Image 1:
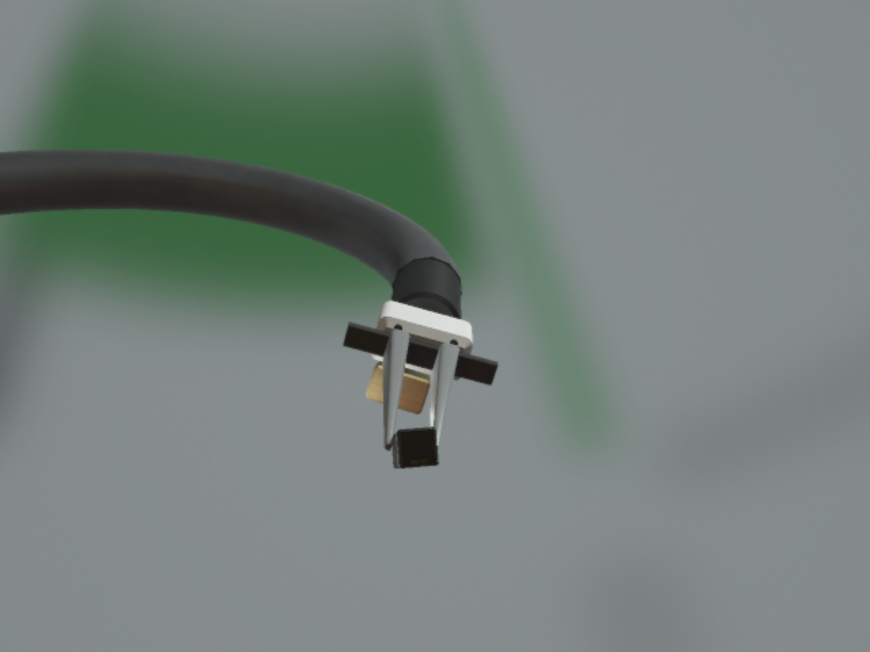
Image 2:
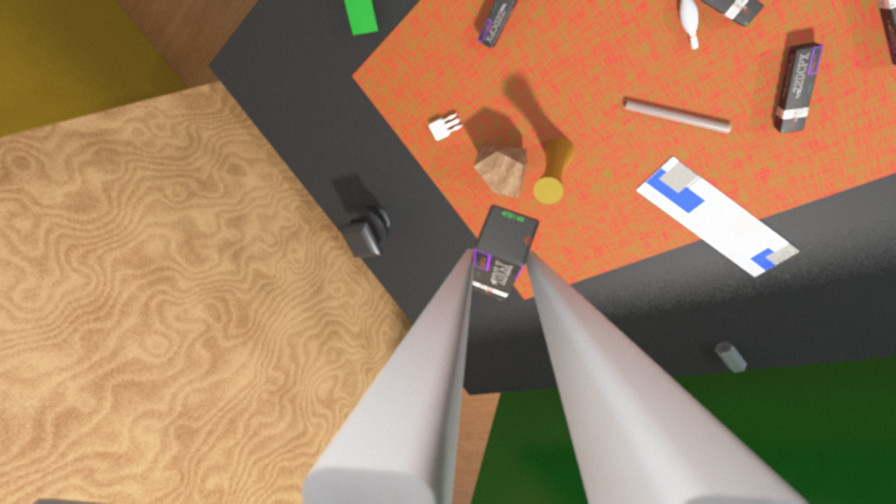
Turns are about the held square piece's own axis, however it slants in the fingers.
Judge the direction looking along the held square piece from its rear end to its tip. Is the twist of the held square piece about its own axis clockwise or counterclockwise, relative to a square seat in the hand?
Clockwise

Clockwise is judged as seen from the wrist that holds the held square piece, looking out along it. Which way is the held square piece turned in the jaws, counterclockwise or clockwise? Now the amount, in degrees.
19 degrees clockwise

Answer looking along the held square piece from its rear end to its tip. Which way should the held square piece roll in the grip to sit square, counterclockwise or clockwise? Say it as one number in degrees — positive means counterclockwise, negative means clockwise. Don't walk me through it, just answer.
19
